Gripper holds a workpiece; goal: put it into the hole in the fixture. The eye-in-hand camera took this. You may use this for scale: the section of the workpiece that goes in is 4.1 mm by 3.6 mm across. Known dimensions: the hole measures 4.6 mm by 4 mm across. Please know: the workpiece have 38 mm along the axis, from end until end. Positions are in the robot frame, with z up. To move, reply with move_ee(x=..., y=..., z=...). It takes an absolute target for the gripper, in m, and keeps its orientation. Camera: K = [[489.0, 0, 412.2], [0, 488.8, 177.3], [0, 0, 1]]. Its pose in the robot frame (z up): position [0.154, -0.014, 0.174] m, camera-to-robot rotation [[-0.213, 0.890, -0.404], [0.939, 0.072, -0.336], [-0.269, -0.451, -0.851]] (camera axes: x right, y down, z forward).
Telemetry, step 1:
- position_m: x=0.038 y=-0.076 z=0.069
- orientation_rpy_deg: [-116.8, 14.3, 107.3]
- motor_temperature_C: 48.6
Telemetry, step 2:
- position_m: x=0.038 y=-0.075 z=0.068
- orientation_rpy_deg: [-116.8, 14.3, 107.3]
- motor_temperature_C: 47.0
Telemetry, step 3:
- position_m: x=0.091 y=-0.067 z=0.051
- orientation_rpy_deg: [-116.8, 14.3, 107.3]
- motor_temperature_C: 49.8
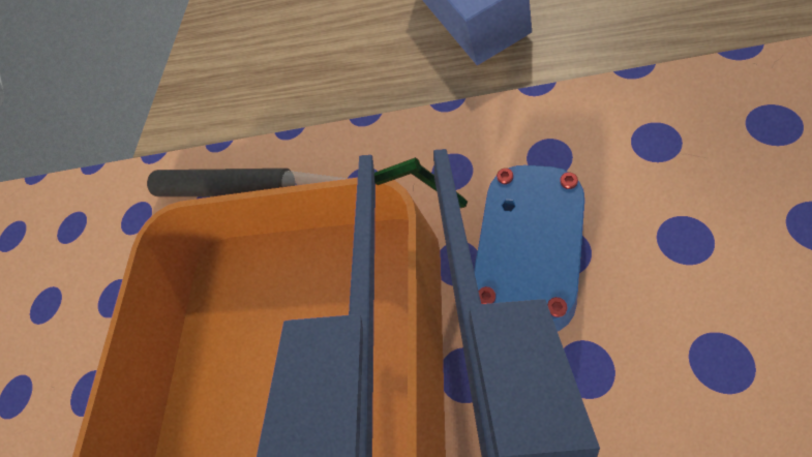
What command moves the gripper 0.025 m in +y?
move_ee(x=0.091, y=-0.042, z=0.051)
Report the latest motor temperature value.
49.8 C
